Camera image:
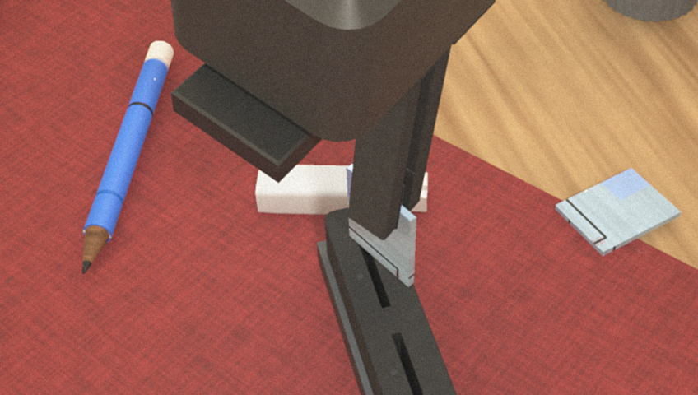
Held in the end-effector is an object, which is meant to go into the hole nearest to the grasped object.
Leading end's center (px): [381, 259]
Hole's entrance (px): [374, 274]
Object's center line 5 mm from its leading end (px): [381, 249]
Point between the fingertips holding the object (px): [383, 210]
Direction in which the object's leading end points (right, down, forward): [0.03, 0.59, 0.81]
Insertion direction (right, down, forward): [0.04, 0.69, 0.72]
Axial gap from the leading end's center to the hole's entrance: 4.2 mm
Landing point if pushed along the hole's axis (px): [381, 268]
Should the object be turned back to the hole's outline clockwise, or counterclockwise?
clockwise
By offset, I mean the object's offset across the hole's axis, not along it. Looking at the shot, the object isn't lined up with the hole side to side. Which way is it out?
Right
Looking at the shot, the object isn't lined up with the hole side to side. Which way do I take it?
Left
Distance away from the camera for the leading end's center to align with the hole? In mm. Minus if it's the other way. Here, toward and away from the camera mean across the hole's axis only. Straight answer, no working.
-2.1
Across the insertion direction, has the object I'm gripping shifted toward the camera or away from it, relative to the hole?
It has shifted away from the camera.
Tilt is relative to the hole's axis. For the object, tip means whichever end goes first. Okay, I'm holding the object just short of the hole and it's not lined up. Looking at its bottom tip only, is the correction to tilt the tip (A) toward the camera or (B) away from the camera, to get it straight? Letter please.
A
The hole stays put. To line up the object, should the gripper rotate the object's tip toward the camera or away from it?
Rotate the tip 8° toward the camera.
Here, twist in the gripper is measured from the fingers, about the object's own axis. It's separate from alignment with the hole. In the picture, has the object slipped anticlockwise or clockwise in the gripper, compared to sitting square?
clockwise
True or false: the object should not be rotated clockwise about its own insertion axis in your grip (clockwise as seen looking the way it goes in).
True
